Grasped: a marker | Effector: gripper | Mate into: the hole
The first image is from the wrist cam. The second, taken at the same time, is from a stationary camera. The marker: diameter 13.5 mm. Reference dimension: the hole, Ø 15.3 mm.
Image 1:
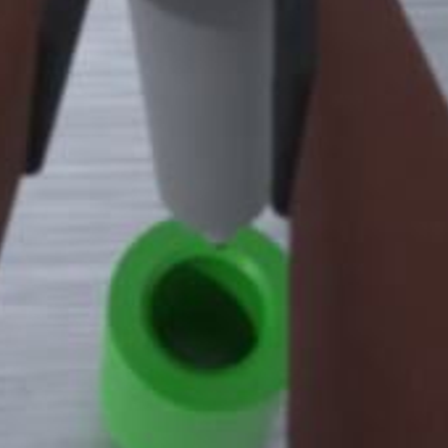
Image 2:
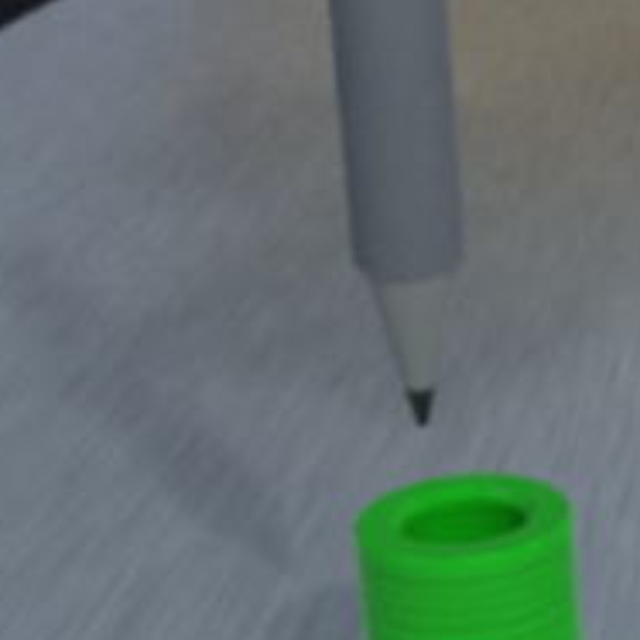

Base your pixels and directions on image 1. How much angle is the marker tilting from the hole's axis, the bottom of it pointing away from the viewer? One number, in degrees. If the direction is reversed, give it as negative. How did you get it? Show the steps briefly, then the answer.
Bottom at [220, 244]
50 mm back along its center line: [207, 68]
If it were straight, that would be at [269, 48]
The difference has a component of 33.1 px toward the viewer
At about 8.91 px/mm, that's 33.1 / 8.91 = 3.7 mm
Its back end leans asin(3.7 / 50) = 4° that way, so its bottom points away from the viewer
So: +4

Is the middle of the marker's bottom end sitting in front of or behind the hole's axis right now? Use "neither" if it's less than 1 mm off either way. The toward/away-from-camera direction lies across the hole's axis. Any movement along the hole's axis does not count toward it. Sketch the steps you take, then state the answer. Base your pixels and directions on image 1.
Image 1: bottom at [220, 244], hole at [208, 308]
Image 2: bottom at [422, 424], hole at [463, 514]
Let g be the gap along the axis, d the offset away from image 1's camera, and s the offset to the right in image 1
s ≈ -0.5 mm
In image 1 it looks 7.9 mm out along the axis: 0.35 g + 0.94 d = 7.9
In image 2 it looks 11.1 mm out along the axis: 0.92 g + 0.19 d + 0.33 s = 11.1
Solving: g = 11.4 mm, d = 4.2 mm
So: Behind

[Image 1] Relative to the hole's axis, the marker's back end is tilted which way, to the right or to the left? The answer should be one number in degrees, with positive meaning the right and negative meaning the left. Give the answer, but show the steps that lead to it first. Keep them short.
Bottom at [220, 244]
50 mm back along its center line: [207, 68]
If it were straight, that would be at [269, 48]
The difference has a component of 55.2 px to the left
At about 10.3 px/mm, that's 55.2 / 10.3 = 5.4 mm
Its back end leans asin(5.4 / 50) = 6° that way, so its bottom points to the right
So: -6
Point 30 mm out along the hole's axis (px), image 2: [442, 278]
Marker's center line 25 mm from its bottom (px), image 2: [407, 234]
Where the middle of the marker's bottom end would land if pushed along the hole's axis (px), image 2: [430, 512]
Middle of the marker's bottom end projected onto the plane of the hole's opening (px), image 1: [212, 277]

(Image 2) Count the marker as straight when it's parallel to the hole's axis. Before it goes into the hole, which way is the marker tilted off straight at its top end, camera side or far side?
Camera side

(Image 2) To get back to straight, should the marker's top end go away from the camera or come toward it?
Away

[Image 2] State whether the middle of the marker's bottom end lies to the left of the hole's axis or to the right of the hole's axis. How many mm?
3.9 mm left

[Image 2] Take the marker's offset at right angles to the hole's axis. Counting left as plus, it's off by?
3.9 mm
